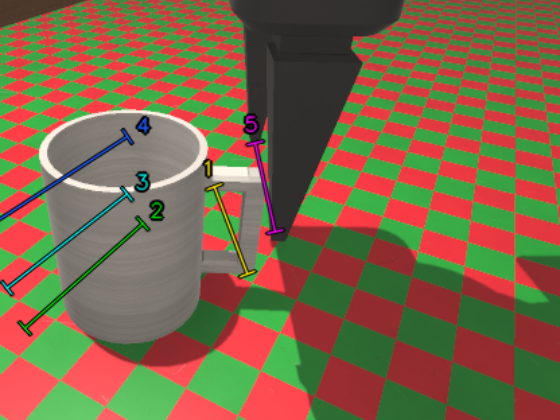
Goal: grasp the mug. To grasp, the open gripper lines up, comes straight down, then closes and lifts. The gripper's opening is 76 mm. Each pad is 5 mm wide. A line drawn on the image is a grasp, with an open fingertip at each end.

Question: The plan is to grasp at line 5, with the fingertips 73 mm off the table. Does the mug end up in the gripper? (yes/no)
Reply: yes
